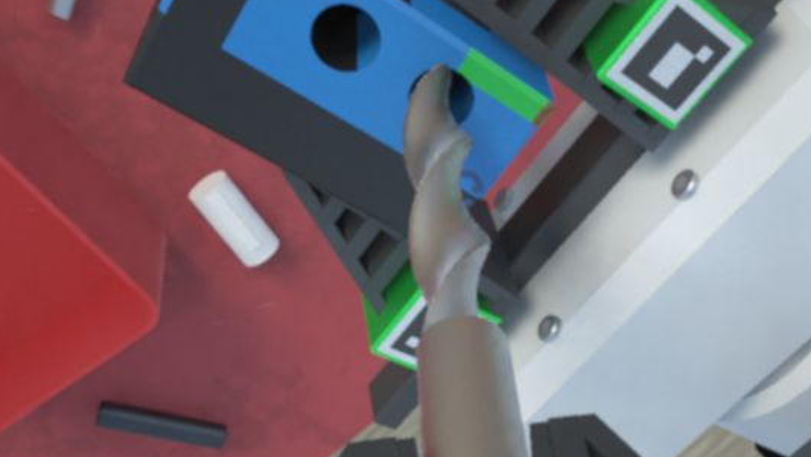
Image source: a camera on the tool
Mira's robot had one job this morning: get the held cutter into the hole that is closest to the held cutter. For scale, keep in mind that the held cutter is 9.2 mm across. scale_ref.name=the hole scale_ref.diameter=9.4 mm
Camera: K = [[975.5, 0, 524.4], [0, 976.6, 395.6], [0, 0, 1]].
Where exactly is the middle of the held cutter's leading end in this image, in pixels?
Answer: (431, 91)
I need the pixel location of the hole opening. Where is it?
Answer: (441, 99)
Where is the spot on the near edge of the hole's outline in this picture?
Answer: (437, 67)
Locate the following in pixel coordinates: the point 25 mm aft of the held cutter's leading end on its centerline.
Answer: (442, 183)
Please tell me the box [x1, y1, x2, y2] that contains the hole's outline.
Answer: [408, 67, 474, 129]
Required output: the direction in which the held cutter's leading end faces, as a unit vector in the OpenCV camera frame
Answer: [-0.12, -0.67, 0.73]
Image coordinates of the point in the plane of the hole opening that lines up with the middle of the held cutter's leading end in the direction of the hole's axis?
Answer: (431, 90)
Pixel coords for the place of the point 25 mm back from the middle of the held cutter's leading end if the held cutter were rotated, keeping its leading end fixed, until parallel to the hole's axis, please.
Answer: (442, 183)
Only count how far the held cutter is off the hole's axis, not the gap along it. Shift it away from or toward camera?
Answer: Away
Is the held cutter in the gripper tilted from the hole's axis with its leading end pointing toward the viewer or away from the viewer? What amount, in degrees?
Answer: 0°
